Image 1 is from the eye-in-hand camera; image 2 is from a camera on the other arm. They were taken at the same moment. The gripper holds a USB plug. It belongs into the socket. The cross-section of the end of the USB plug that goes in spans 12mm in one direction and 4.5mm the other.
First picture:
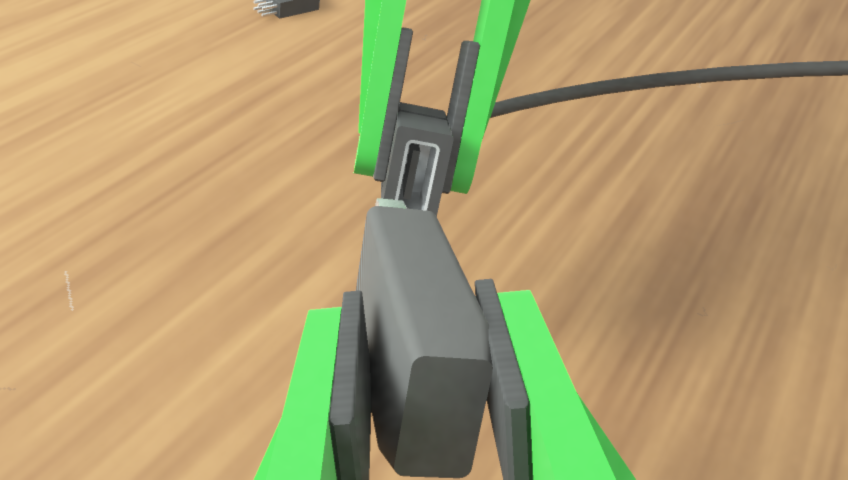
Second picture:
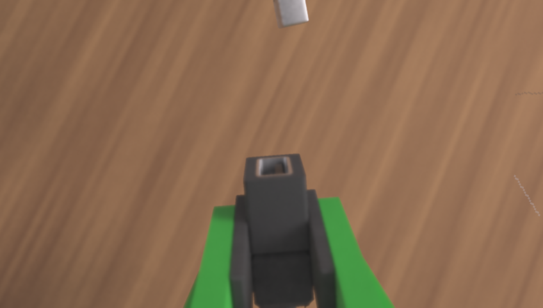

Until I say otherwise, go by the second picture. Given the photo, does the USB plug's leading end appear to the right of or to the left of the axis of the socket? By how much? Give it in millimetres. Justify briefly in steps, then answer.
Tip at x=292, y=25, socket at x=273, y=166
Gap along the axis ≈ 24.8 mm
Pushed straight in, it lands at x=301, y=159
Its miss has a component of 28.4 px to the right
Scale that way ≈ 5.37 px/mm
Offset = 28.4 / 5.37 = 5.3 mm
Answer: 5.3 mm right
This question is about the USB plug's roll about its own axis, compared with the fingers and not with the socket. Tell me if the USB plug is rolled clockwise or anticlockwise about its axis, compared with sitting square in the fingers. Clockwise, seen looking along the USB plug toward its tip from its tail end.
Clockwise
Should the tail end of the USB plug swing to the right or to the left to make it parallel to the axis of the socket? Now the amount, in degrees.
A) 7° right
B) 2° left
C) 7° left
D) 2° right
A
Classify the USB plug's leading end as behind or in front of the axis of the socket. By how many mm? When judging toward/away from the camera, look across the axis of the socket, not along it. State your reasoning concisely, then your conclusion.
The second picture: tip at x=292, y=25, socket at x=273, y=166
The first picture: tip at x=384, y=233, socket at x=416, y=177
Let g be the gap along the axis, d the offset away from the second picture's camera, and s the offset to the right in the second picture
s ≈ 5.3 mm
In the second picture it looks 24.9 mm out along the axis: 0.97 g + 0.24 d - 0.01 s = 24.9
In the first picture it looks 8.4 mm out along the axis: 0.28 g + 0.91 d - 0.32 s = 8.4
Solving: g = 24.9 mm, d = 3.4 mm
Answer: 3.4 mm behind
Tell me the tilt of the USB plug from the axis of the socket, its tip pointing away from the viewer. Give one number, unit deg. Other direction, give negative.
0
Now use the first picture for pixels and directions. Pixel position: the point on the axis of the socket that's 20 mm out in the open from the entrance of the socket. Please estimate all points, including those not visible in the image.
x=420, y=210
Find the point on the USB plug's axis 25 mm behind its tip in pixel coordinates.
x=406, y=301
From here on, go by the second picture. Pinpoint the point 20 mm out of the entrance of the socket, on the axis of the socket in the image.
x=265, y=55
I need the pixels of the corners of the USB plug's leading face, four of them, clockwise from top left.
x=278, y=28, x=283, y=27, x=309, y=21, x=301, y=24
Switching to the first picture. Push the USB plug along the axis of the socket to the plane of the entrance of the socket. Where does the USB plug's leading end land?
x=385, y=189
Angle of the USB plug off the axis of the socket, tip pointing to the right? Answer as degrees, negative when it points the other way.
-6
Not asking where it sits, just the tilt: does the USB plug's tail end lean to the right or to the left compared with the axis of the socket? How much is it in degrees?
6° right
